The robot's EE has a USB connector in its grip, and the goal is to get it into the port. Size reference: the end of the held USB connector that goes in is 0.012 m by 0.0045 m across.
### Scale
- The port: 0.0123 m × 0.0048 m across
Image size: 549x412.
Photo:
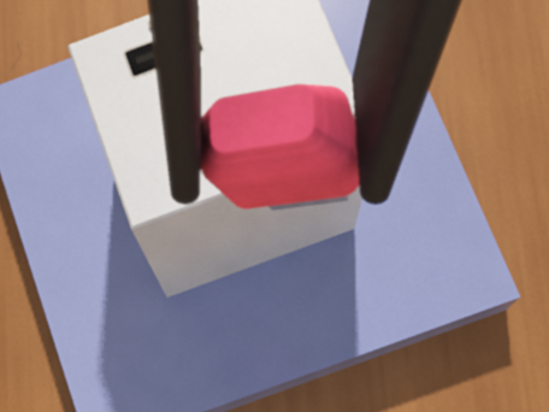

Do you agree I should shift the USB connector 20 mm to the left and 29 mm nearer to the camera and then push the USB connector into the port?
Not yet. That move goes the wrong way. Tilt the USB connector's top 13° to the right and 10° further from the camera, pivoting on its tip. Twist it 18° anticlockwise, as seen from its top. Shift the USB connector 20 mm to the left and 29 mm further from the camera. Then slide it straight in.

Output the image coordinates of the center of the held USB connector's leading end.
(308, 191)

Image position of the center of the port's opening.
(163, 51)

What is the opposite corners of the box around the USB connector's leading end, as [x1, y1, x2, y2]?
[269, 170, 349, 211]

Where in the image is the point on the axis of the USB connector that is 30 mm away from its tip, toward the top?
(263, 121)

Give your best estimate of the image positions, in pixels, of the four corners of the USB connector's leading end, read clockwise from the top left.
(269, 181), (347, 170), (349, 201), (270, 211)

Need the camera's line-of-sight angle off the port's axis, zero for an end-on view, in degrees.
37°

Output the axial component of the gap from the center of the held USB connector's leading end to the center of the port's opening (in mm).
3 mm

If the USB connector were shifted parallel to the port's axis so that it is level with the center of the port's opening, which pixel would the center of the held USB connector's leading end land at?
(308, 199)
